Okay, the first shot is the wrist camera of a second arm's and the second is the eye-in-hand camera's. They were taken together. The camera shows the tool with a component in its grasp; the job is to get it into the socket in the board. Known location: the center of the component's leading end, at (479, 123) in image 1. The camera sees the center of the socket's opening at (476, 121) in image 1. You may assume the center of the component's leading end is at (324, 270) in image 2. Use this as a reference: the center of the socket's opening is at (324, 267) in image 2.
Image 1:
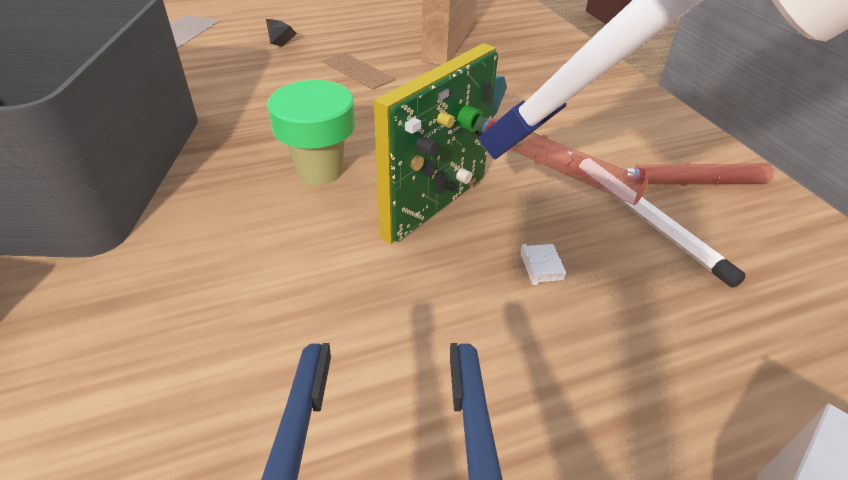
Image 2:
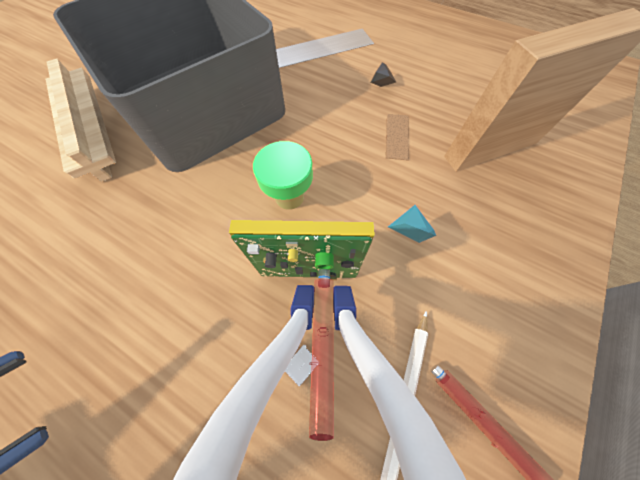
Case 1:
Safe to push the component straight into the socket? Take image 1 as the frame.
Yes. It's lined up and straight, so slide it straight in.
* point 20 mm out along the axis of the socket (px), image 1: (514, 137)
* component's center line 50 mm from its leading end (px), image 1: (582, 167)
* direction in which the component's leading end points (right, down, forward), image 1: [-0.76, -0.45, 0.48]
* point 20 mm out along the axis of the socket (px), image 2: (323, 304)
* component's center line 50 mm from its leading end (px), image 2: (322, 373)
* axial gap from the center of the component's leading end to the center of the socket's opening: 1.9 mm
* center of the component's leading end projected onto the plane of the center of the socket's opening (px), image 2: (324, 267)
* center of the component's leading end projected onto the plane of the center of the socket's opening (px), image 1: (476, 121)
